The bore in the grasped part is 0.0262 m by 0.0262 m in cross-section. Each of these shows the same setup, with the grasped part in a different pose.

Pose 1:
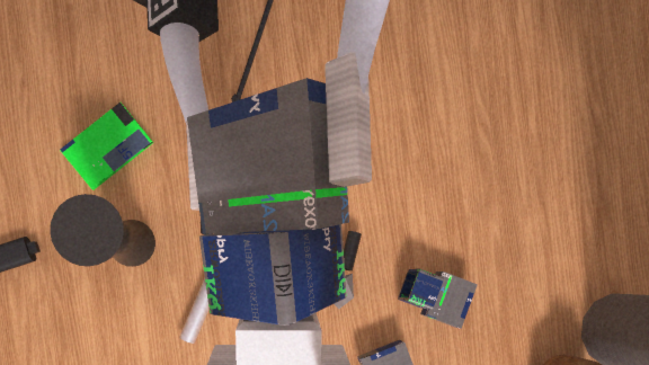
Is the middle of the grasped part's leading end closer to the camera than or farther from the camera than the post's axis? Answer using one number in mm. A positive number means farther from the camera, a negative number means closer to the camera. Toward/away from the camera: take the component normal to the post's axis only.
-2

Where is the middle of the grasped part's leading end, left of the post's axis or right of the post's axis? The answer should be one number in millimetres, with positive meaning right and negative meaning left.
0
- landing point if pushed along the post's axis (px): (279, 313)

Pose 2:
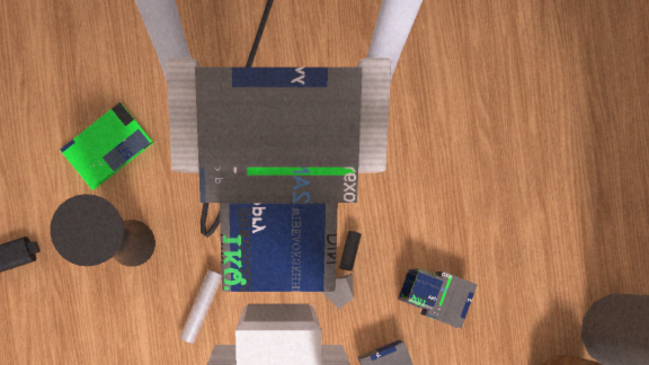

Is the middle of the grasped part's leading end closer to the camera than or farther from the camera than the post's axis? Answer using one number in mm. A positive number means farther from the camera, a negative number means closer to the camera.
0

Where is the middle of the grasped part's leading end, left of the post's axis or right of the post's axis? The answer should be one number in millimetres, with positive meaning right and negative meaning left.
0
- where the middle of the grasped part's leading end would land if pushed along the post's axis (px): (278, 312)

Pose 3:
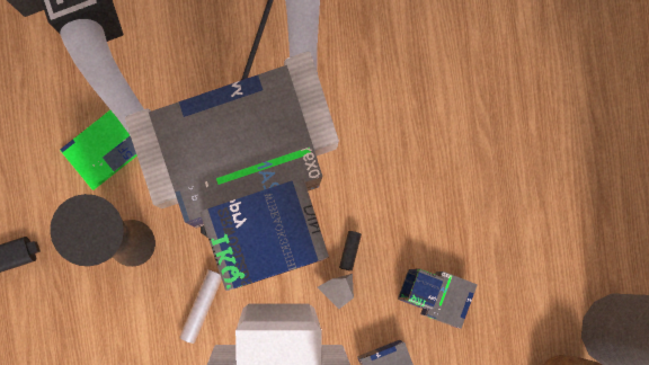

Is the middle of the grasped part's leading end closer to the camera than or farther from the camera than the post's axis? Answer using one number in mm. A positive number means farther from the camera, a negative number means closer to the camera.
+5

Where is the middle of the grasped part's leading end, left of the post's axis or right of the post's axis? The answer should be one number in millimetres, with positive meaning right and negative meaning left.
0
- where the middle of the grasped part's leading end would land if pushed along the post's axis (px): (278, 308)

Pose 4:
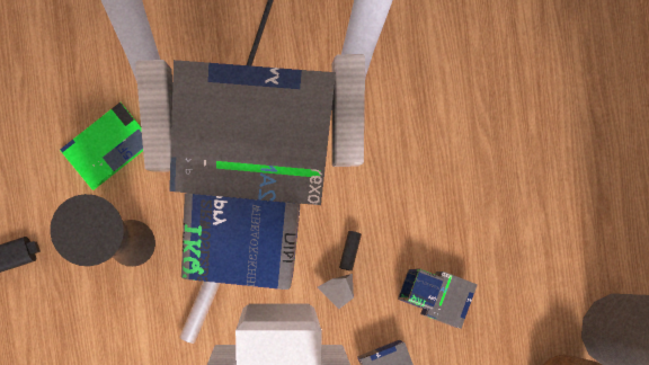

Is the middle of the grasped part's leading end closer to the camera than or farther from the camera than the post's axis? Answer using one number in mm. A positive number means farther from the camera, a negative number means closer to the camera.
+4

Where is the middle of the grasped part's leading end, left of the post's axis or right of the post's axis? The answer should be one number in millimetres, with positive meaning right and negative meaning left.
-11
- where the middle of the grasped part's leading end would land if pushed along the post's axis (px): (243, 309)

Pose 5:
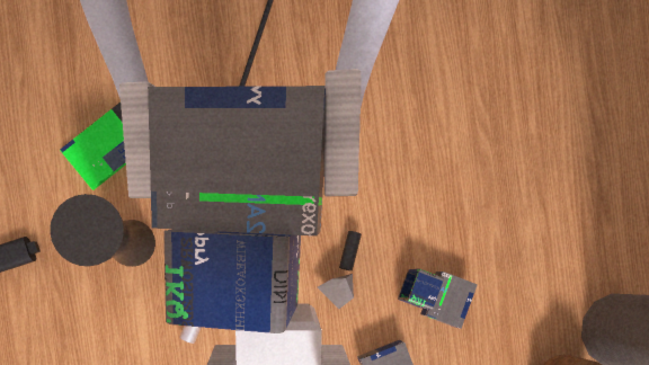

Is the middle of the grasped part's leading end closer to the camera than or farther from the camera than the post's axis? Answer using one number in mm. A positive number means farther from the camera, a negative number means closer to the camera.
-10

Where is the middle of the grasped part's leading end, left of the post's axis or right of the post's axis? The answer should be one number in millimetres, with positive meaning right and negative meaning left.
-12
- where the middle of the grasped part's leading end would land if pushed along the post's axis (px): (238, 322)
